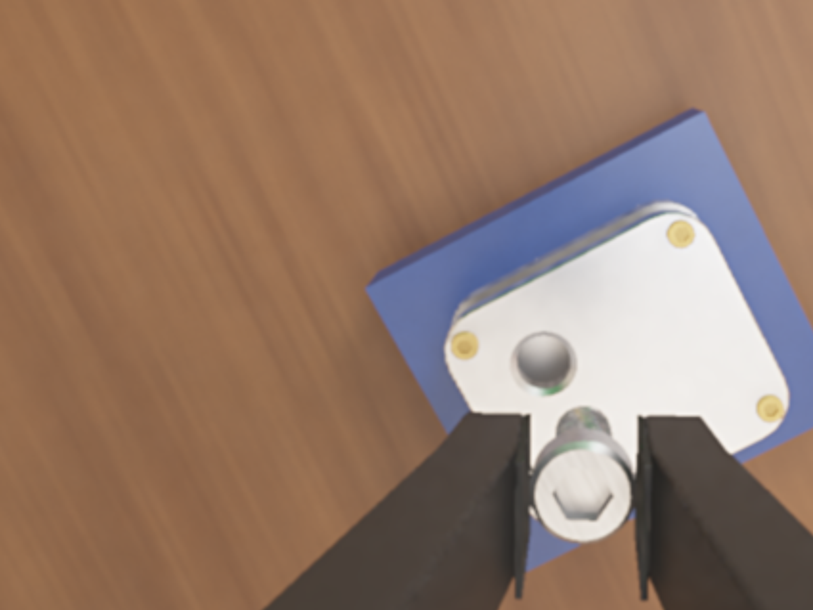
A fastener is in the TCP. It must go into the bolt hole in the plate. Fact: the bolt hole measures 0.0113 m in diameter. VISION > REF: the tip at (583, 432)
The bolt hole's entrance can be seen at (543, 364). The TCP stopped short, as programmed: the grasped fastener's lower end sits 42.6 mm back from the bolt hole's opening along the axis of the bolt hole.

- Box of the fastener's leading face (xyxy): [555, 404, 612, 459]
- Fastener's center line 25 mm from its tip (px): (583, 483)
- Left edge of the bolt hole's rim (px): (516, 365)
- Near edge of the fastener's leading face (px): (582, 404)
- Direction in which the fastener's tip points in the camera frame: [0.00, -0.16, 0.99]
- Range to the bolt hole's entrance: 24.0 cm
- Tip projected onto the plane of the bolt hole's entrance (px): (576, 365)
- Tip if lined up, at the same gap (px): (544, 430)
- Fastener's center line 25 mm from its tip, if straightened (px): (589, 486)

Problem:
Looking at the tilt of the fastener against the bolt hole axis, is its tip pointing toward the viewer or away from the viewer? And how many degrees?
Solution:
Away, 1°

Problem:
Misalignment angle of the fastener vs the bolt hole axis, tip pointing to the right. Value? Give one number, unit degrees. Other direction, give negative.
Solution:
2
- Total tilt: 2°
